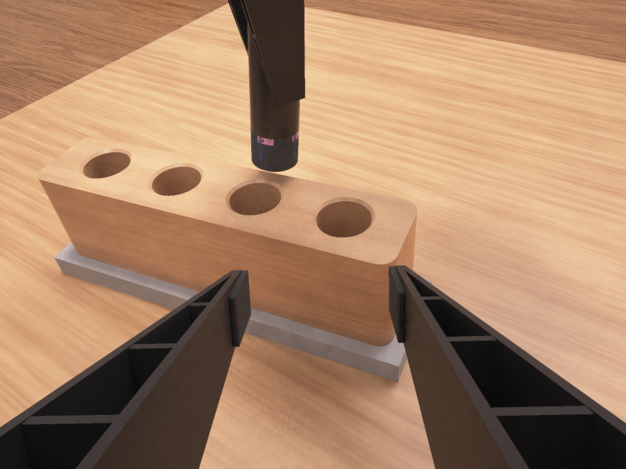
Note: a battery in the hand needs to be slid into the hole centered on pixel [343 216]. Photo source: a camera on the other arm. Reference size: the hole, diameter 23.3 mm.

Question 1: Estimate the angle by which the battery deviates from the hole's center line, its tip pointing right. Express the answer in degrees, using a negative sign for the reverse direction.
-7

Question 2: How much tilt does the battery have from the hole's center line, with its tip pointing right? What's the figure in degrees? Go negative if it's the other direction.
-7

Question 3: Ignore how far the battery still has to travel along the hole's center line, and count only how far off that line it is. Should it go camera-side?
Yes.

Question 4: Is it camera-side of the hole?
No.
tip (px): (274, 159)
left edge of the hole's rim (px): (315, 219)
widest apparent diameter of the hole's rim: 56 px
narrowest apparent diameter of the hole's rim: 36 px
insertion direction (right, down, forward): [0.08, 0.74, 0.67]
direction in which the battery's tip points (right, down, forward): [-0.05, 0.76, 0.65]
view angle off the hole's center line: 49°

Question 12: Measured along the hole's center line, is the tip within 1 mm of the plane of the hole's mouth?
no
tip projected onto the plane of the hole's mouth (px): (277, 174)
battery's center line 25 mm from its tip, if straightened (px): (267, 110)
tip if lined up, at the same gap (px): (342, 200)
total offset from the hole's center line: 43.9 mm
